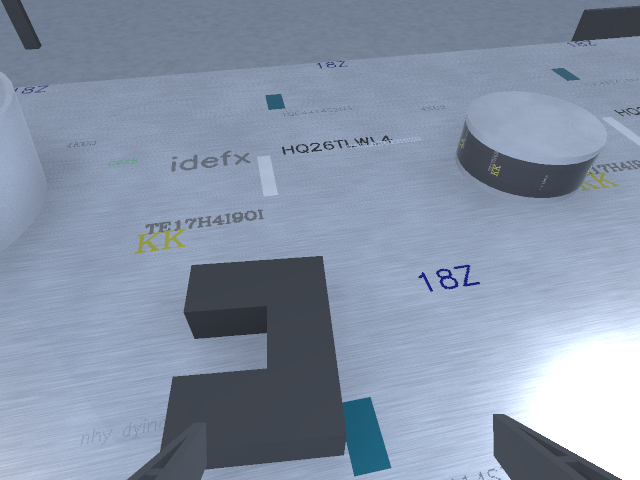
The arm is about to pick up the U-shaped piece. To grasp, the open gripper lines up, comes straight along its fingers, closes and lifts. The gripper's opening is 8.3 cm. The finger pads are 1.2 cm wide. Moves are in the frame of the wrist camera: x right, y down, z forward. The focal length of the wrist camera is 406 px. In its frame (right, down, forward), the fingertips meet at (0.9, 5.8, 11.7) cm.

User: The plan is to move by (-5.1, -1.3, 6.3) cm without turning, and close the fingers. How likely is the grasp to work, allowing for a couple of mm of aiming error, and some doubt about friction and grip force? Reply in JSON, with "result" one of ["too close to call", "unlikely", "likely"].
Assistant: {"result": "unlikely"}
